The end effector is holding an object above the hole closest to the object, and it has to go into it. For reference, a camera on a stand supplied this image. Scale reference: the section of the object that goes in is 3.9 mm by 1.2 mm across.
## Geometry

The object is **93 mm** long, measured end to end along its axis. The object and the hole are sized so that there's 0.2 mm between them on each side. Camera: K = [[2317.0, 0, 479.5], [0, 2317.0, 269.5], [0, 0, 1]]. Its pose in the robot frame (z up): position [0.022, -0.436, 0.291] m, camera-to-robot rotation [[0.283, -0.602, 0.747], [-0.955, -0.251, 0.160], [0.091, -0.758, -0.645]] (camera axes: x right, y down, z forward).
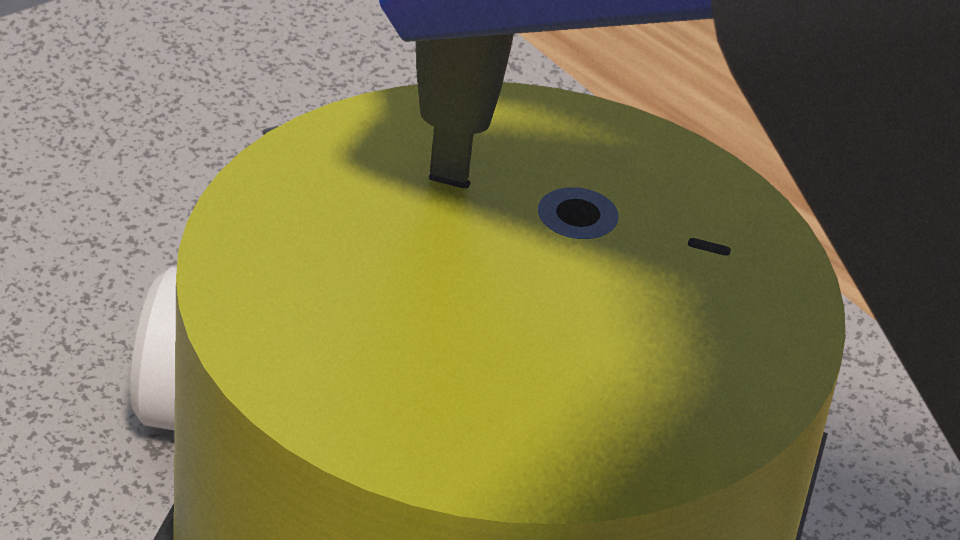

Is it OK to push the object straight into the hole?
Yes. It's lined up and straight, so push it straight in.
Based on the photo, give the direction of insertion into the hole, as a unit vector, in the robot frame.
[0.00, 0.00, -1.00]
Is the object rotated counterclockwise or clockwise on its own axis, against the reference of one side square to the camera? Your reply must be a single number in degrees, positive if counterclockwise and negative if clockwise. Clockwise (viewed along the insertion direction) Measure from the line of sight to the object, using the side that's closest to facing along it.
-13
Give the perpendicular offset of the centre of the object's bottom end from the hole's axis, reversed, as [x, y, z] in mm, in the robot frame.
[0.0, -0.1, 0.0]
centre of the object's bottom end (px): (449, 175)
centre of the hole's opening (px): (449, 180)
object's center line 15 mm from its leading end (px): (461, 52)
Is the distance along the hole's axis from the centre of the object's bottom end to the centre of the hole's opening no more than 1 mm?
yes
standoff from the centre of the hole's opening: 0.6 mm
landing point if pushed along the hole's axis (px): (448, 179)
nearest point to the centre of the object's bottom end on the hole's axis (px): (450, 175)
